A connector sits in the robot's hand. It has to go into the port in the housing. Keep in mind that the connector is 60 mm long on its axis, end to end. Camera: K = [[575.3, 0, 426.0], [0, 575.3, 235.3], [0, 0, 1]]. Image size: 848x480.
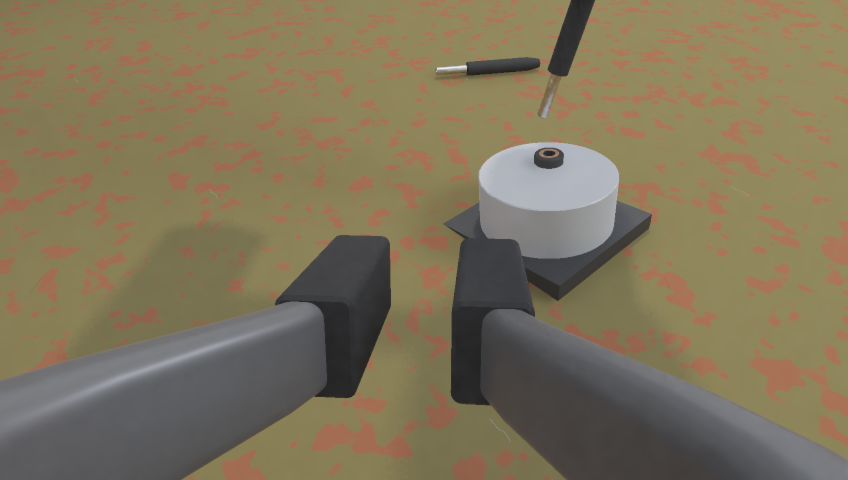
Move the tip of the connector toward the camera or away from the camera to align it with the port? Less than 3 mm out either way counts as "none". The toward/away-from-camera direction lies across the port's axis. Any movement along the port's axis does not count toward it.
toward
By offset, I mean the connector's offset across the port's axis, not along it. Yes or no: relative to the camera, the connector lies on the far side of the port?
Yes
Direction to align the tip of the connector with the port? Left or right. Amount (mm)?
3.0 mm right
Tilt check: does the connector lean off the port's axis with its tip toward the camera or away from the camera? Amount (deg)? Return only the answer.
2° away
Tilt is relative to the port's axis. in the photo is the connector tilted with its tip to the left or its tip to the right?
left
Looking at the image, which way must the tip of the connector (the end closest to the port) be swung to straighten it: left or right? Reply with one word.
right
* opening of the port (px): (549, 153)
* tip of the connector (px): (541, 116)
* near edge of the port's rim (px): (549, 156)
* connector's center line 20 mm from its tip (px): (559, 66)
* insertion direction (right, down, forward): [0.09, 0.81, 0.57]
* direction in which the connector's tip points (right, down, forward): [-0.19, 0.76, 0.63]
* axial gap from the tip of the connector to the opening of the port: 9.5 mm
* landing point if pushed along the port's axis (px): (541, 139)
